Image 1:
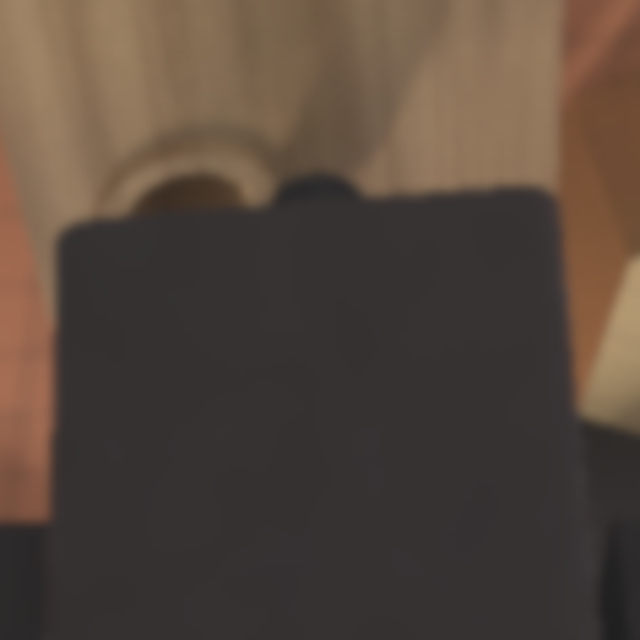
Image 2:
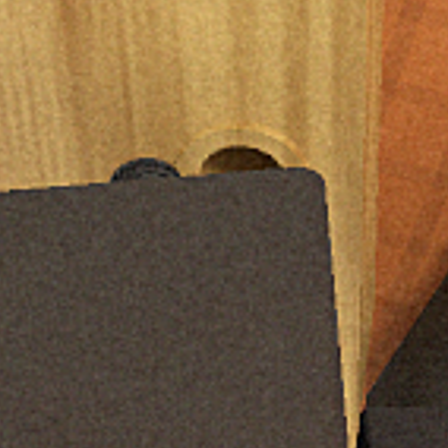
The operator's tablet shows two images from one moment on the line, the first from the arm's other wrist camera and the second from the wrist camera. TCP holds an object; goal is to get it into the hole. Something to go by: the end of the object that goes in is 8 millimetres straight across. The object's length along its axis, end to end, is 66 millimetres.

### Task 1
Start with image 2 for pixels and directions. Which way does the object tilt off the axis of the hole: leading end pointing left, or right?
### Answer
Left

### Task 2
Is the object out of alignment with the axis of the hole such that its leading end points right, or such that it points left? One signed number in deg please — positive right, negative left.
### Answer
-12

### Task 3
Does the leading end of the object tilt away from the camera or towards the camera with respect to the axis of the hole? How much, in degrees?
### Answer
4° towards

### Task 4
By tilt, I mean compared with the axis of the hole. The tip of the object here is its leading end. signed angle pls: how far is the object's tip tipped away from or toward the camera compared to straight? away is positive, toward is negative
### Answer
-4°

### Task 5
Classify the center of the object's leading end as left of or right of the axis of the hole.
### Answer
Left

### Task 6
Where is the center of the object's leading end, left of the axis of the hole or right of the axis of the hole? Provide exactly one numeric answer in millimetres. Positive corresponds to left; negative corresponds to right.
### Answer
10

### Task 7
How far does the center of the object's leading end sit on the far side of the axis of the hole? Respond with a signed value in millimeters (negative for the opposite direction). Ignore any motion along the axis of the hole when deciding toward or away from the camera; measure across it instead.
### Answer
2

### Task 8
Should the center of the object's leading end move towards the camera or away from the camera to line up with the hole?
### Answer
Towards
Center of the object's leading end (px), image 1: (317, 208)
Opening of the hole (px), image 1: (189, 220)
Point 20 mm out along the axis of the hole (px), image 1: (241, 428)
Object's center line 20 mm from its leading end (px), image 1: (324, 400)
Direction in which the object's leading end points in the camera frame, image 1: [-0.01, -0.79, 0.62]
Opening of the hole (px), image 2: (241, 188)
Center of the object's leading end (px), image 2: (145, 184)
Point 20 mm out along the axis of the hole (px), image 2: (213, 312)
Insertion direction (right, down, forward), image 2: [0.19, -0.70, 0.69]
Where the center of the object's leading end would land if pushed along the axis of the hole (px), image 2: (147, 178)
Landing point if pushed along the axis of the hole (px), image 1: (315, 199)
